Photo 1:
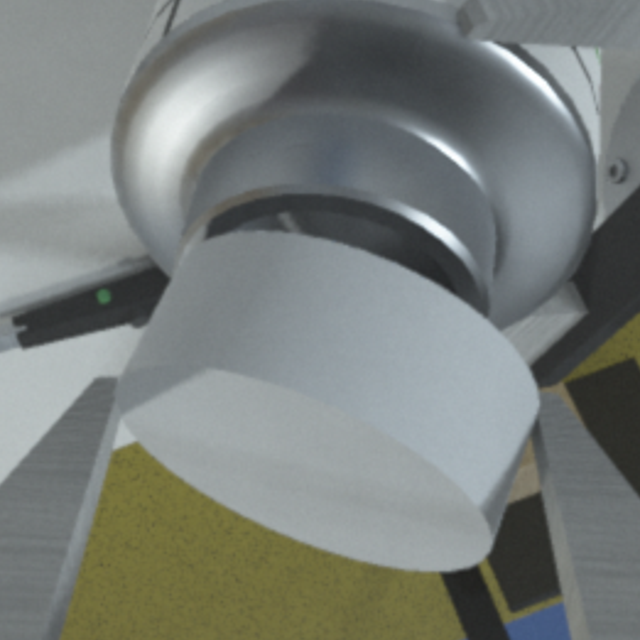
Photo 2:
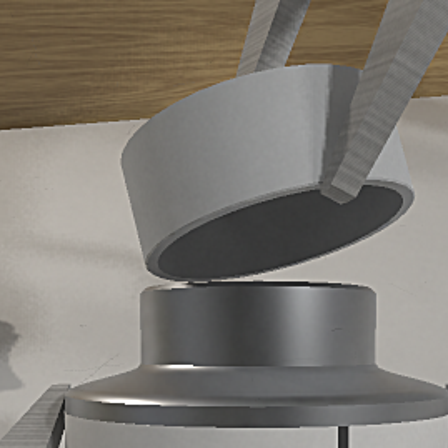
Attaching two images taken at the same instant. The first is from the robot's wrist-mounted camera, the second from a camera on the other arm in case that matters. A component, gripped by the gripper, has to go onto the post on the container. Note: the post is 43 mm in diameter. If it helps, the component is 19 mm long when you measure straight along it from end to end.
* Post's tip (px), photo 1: (328, 304)
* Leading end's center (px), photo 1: (352, 351)
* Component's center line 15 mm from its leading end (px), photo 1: (308, 452)
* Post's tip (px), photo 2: (258, 289)
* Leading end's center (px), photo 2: (280, 237)
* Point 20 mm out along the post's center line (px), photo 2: (258, 179)
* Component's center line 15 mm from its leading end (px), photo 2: (259, 158)
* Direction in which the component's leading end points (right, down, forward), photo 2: [0.24, 0.97, -0.07]
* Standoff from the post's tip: 9.1 mm
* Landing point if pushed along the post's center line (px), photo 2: (280, 288)
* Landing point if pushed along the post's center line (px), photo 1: (361, 297)
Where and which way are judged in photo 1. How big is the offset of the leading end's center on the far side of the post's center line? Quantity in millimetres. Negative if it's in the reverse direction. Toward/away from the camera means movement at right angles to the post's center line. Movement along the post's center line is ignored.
-2.7
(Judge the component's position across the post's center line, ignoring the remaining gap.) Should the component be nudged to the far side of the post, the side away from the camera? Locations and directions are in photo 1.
Yes
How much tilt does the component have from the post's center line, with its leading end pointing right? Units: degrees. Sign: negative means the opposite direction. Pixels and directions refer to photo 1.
12
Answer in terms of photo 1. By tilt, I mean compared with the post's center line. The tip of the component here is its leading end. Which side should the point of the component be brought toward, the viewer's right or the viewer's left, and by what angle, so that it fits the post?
The viewer's left, 12°
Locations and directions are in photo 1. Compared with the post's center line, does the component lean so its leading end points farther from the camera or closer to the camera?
Closer
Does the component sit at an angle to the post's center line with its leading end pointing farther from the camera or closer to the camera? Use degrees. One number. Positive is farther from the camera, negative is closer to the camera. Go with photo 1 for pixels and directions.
-11
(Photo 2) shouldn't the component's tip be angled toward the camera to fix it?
no
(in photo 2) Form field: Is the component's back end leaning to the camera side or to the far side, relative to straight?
The back end leans 8° to the far side.
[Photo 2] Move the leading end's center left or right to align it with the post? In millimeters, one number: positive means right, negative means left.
-4.0
